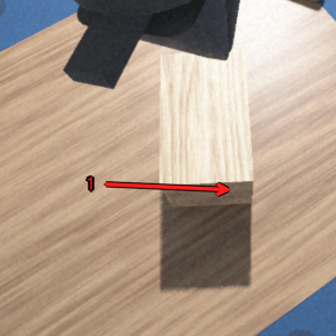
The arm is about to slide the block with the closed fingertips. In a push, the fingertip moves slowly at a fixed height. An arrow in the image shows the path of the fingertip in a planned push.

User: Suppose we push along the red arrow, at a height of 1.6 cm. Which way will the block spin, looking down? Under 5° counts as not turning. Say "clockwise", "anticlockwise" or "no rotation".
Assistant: anticlockwise
